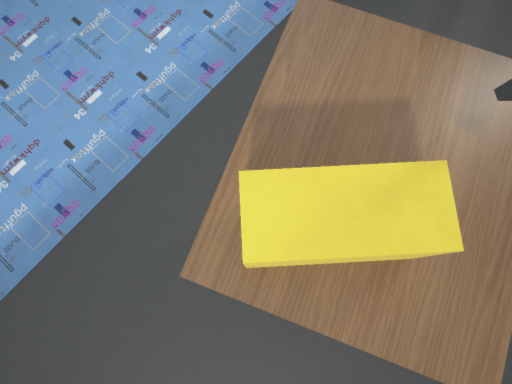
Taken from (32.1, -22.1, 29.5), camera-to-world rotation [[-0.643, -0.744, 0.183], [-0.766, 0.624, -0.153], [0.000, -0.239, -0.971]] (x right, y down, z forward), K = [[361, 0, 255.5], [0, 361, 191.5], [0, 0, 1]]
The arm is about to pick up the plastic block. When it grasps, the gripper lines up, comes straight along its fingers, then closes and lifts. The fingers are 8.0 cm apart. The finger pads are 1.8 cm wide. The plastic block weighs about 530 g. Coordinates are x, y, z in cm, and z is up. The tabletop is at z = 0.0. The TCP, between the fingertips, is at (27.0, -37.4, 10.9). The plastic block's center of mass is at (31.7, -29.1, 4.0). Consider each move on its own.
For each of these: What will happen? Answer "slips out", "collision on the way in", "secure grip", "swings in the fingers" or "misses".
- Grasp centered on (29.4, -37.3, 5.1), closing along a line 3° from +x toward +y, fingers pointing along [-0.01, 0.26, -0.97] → misses
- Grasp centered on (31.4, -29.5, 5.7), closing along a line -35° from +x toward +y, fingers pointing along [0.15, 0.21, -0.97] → secure grip
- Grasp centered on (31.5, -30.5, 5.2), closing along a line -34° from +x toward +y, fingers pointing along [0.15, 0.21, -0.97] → secure grip
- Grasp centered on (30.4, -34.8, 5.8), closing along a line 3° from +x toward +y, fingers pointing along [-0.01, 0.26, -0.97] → slips out
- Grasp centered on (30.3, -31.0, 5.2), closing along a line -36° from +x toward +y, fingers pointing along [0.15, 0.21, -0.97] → secure grip
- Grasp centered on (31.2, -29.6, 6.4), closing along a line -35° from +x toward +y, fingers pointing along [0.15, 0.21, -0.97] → secure grip
